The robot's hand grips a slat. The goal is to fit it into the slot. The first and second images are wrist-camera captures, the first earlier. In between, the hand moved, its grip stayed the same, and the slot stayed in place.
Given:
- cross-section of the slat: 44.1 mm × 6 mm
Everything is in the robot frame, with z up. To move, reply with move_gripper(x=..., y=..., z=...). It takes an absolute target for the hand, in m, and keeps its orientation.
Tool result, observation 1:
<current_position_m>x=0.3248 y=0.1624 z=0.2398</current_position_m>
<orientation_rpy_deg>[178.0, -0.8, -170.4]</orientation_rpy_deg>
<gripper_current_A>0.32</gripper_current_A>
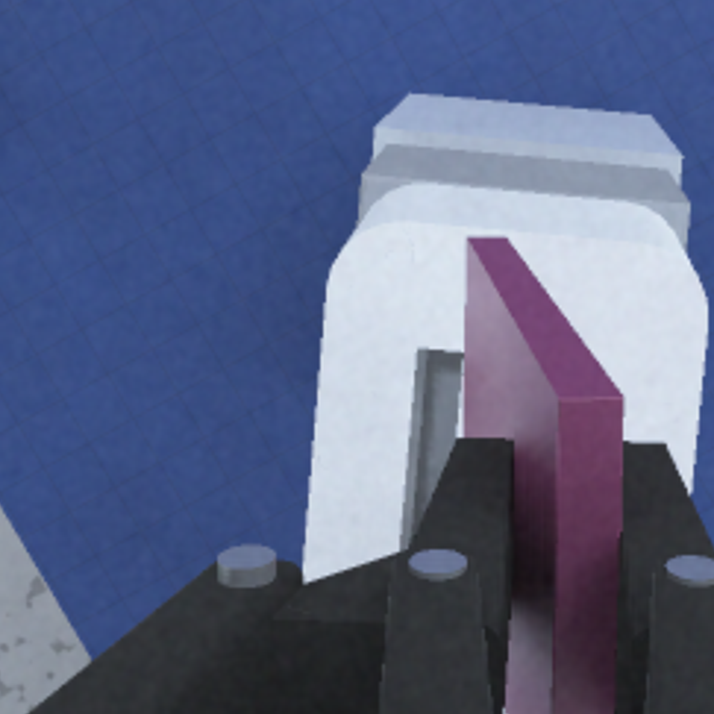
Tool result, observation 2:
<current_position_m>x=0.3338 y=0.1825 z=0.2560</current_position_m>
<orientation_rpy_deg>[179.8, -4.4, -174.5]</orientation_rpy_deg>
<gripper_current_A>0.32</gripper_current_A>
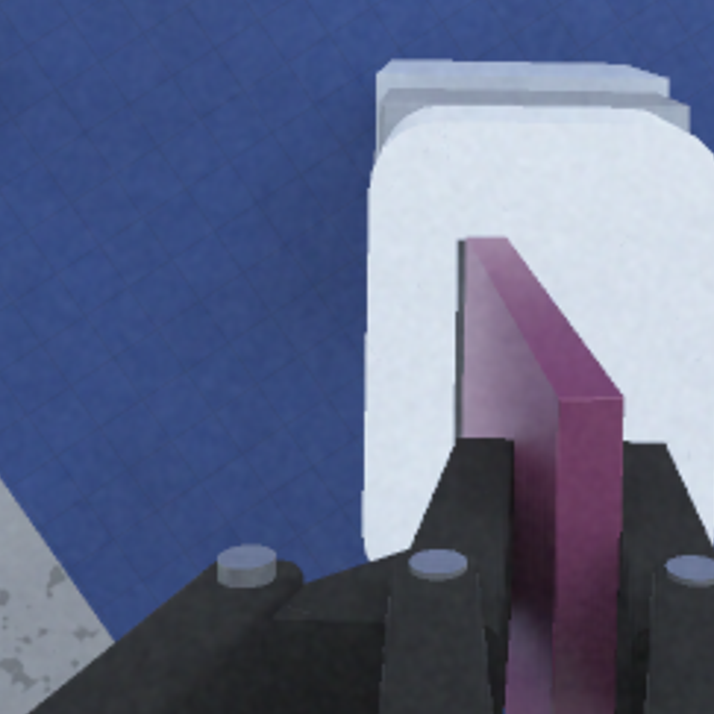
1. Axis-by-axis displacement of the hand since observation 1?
x=0.0090 y=0.0201 z=0.0162
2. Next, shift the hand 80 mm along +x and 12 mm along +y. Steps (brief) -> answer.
Now at x=0.3338 y=0.1825 z=0.2560
Move by x=0.0800 y=0.0120 z=0.0000
x: 0.3338 + 0.0800 = 0.4138
y: 0.1825 + 0.0120 = 0.1945
z: 0.2560 + 0.0000 = 0.2560
So: move_gripper(x=0.4138, y=0.1945, z=0.2560)
